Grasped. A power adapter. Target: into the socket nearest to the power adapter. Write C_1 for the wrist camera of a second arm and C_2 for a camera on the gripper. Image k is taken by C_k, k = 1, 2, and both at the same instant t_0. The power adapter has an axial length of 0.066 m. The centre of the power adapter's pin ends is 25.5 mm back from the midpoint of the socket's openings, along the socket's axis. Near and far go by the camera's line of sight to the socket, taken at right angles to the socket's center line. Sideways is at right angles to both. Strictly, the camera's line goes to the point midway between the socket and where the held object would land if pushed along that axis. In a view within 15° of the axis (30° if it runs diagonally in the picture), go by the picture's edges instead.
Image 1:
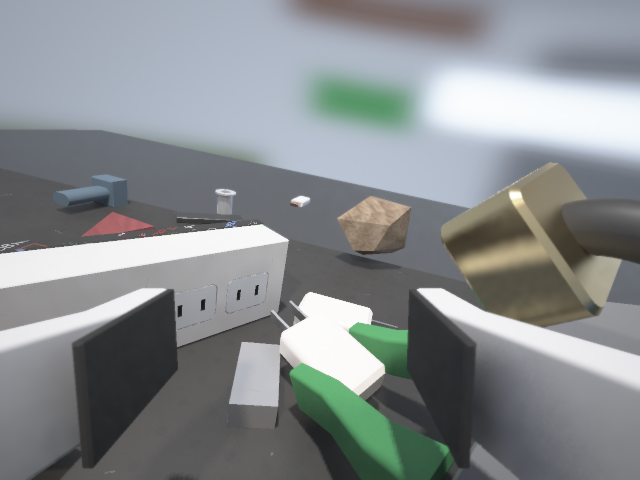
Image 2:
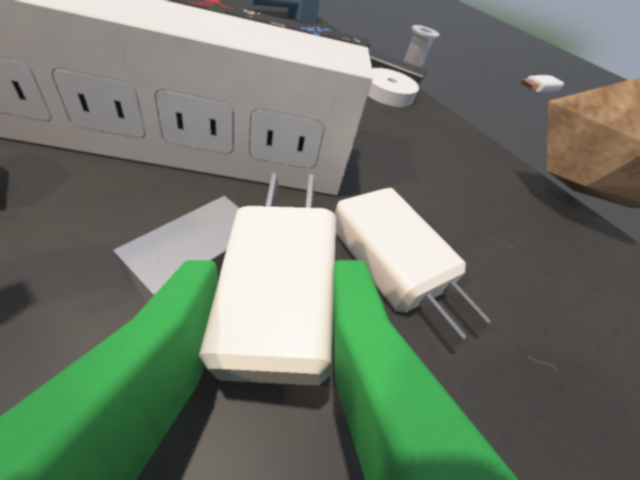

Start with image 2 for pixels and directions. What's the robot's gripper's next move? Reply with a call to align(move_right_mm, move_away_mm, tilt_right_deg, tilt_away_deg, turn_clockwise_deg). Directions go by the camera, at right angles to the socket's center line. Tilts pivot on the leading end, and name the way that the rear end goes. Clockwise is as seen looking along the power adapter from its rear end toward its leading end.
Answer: align(-5.3, 1.3, 0, -7, 11)

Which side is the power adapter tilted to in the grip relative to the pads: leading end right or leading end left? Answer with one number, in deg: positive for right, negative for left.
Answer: 3
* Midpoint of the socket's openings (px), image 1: [247, 292]
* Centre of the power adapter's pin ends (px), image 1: [280, 309]
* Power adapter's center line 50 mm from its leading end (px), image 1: [341, 370]
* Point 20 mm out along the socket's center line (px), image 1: [266, 308]
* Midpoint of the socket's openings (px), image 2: [285, 141]
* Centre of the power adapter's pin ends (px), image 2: [293, 179]
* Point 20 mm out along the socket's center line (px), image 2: [279, 170]
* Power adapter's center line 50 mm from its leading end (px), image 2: [274, 313]
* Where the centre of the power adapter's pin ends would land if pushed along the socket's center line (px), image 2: [299, 140]
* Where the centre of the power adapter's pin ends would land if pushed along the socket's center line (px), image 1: [255, 288]

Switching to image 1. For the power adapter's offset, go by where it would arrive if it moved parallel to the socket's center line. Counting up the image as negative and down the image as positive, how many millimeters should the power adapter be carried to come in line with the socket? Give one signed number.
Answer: +4.7 mm

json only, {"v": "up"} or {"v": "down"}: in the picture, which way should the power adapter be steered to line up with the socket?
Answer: {"v": "down"}

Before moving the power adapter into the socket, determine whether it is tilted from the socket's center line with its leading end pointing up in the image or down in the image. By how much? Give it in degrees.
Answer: Up, 5°
